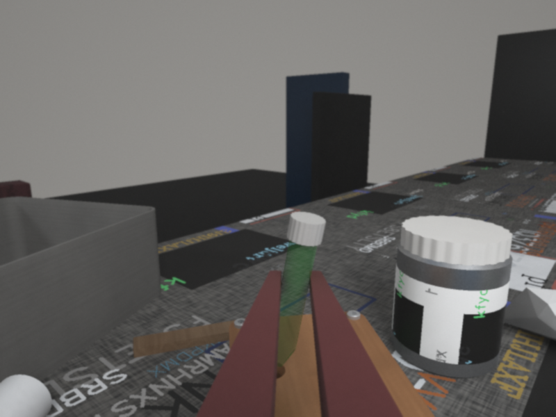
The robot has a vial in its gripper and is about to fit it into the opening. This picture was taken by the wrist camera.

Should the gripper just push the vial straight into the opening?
Not yet. Swing the vial's rear end 9.4° left and 4.6° away from the camera, pivoting on its tip. Move the vial 3.1 mm left and 5.8 mm away from the camera. Then push it straight in.
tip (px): (279, 364)
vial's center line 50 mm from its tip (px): (304, 238)
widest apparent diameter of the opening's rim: 29 px
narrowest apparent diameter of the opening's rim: 18 px
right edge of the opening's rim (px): (285, 370)
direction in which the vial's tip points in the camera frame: [-0.17, 0.94, 0.30]
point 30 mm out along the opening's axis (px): (270, 297)
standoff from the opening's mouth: 6.3 mm
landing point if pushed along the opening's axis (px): (279, 380)
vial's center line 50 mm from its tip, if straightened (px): (278, 232)
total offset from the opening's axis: 6.6 mm
